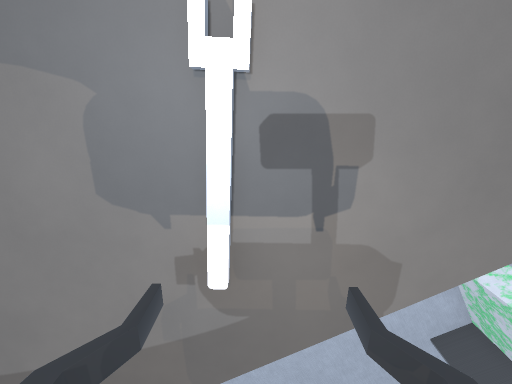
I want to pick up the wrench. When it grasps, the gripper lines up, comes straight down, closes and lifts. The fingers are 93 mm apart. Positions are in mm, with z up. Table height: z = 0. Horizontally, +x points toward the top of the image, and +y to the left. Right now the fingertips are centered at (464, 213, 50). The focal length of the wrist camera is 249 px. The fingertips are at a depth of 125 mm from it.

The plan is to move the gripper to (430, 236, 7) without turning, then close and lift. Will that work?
No.

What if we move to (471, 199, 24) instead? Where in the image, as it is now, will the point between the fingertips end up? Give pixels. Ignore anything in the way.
(278, 257)

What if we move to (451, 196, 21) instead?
(282, 282)

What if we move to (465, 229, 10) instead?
(230, 252)
